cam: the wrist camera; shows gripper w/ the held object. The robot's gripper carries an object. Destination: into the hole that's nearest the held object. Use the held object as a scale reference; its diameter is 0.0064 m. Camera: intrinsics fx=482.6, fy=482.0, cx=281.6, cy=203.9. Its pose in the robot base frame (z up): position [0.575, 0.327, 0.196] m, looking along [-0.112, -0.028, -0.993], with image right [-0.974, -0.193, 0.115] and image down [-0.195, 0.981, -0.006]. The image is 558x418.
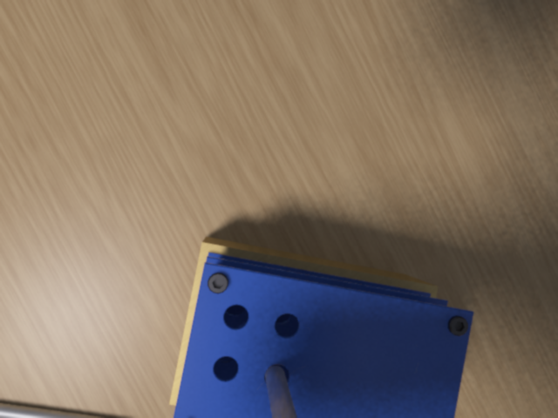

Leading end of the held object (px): [274, 375]
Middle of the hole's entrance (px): [277, 377]
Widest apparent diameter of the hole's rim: 25 px
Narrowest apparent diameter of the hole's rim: 24 px
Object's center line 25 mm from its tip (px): [282, 409]
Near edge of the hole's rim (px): [273, 365]
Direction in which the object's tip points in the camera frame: [-0.10, -0.02, 0.99]
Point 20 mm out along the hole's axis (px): [284, 401]
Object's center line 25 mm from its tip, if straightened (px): [284, 407]
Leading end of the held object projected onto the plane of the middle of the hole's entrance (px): [274, 373]
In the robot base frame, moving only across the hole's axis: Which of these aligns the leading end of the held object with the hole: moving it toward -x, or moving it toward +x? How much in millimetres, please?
-x, 1.1 mm
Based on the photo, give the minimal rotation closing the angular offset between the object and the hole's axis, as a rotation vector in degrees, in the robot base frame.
[2, -1, 0]
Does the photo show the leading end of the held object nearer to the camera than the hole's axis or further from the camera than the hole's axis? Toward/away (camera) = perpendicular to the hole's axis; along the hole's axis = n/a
Nearer
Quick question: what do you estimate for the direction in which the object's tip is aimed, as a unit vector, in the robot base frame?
[-0.01, -0.03, -1.00]
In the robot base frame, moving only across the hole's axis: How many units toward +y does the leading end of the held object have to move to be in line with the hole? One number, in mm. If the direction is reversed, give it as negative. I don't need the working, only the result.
0.8
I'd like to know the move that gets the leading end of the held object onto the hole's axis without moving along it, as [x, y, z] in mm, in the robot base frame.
[-1.1, 0.8, 0.0]
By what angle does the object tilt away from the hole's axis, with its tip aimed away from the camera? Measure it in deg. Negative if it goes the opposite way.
-1.2
